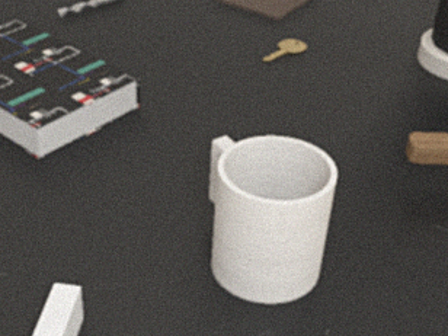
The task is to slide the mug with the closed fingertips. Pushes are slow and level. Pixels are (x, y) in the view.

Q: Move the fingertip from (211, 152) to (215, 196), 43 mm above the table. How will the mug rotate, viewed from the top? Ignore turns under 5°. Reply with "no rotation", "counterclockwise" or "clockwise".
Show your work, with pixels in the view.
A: In the view, it goes mostly down.
The center of mass is at (264, 222). Projected to the push's height, it's at (265, 214).
The push's line passes left of the center of mass.
Pushing down, left of the center of mass, turns it counterclockwise.
Answer: counterclockwise
